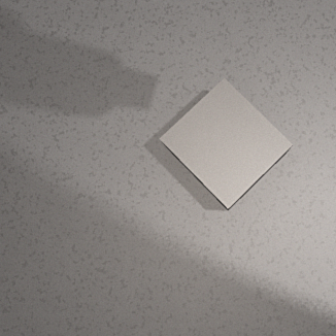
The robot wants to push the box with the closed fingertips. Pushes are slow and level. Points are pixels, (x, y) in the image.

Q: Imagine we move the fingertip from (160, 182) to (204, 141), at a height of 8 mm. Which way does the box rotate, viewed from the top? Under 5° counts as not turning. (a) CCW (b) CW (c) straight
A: b
